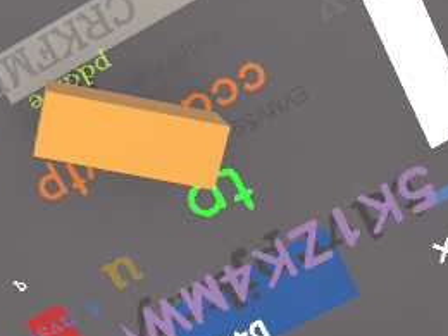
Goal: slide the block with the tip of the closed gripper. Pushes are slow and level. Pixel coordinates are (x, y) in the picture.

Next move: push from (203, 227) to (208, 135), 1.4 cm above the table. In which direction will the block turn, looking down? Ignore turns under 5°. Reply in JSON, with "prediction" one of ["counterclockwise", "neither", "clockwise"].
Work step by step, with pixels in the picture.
In the picture, it goes mostly up.
The center of mass is at (128, 133).
The push's line passes right of the center of mass.
Pushing up, right of the center of mass, turns it counterclockwise.
Answer: {"prediction": "counterclockwise"}
